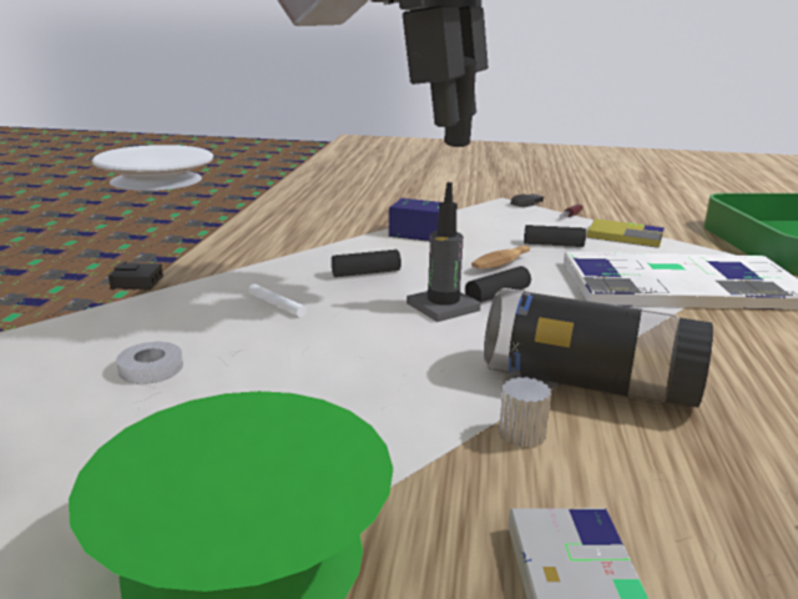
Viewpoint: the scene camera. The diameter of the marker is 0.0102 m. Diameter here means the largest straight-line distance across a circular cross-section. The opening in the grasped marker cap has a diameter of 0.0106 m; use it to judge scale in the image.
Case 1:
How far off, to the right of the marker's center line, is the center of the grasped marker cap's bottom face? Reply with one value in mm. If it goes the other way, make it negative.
3

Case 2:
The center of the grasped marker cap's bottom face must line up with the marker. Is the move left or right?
Left

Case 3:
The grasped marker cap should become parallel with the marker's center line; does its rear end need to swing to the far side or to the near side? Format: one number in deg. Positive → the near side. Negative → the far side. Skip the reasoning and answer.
-14

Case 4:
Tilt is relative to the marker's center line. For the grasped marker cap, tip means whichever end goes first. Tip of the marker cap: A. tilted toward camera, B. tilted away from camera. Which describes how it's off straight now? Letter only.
B

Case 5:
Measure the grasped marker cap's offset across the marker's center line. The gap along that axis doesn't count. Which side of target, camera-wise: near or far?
Far.

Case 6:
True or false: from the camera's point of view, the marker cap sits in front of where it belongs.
False

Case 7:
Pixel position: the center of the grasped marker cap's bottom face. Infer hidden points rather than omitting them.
(457, 142)

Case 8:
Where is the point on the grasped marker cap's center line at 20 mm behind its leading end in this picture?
(459, 103)

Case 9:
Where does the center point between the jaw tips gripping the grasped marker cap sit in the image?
(456, 121)

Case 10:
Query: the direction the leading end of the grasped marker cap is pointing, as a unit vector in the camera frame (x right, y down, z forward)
[-0.01, 0.80, 0.59]

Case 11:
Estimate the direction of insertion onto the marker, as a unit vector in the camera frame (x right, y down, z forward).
[-0.02, 0.92, 0.39]

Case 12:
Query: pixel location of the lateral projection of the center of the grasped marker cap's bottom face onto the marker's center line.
(451, 145)

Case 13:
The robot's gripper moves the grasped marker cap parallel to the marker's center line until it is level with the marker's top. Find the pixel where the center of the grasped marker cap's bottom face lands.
(455, 178)
